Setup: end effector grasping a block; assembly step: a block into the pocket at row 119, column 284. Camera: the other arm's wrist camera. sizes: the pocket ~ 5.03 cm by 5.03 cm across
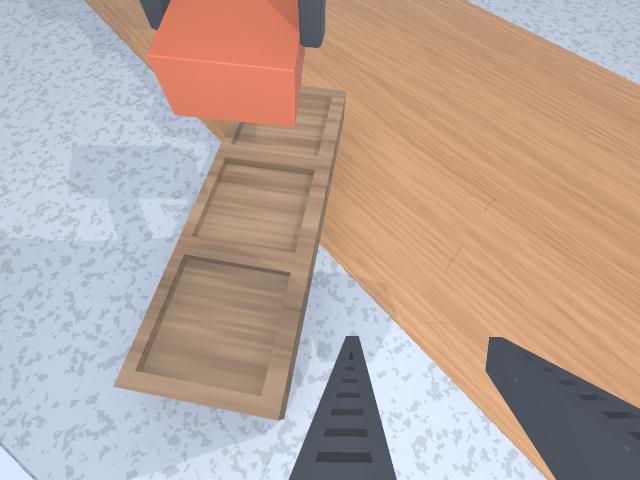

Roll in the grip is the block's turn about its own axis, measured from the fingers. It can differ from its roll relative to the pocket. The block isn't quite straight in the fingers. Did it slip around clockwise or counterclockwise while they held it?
It slipped around counterclockwise, 6 degrees.

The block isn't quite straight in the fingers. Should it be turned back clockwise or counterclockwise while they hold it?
It should be turned back clockwise, 6 degrees.

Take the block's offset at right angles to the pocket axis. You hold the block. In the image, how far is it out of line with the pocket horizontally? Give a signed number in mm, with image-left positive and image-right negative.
+16 mm

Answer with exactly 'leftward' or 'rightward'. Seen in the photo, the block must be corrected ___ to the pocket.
rightward

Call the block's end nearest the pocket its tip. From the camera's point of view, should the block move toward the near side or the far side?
Toward the far side.

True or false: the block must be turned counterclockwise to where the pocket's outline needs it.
False

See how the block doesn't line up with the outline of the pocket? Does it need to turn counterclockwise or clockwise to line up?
clockwise

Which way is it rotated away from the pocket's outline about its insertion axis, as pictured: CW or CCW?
CCW

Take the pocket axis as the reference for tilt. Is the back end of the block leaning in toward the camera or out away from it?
toward

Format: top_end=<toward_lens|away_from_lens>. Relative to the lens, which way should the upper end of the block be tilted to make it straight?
top_end=away_from_lens

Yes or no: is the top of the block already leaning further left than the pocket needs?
no
